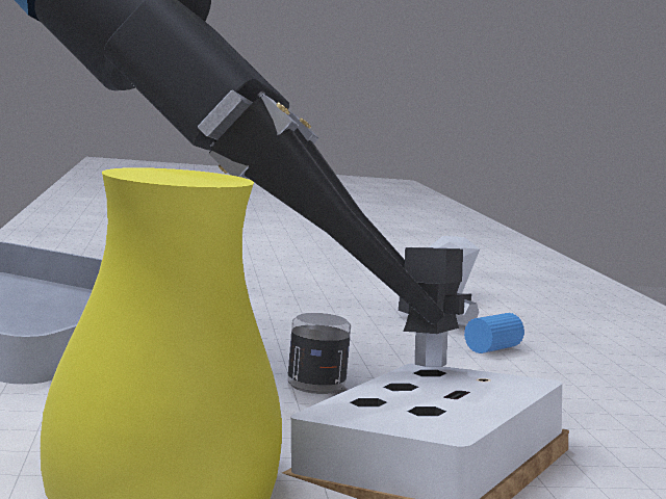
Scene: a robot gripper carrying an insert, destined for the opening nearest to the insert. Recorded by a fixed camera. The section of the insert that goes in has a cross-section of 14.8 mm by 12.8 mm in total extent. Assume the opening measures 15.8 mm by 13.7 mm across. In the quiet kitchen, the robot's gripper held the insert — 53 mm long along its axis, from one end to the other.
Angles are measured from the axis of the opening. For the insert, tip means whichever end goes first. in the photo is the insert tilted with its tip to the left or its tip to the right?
left
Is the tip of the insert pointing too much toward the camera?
Yes
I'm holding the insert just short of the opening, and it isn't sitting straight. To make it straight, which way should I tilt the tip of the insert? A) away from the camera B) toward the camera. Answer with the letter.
A
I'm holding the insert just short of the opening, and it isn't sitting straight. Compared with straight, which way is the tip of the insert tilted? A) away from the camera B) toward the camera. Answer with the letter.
B
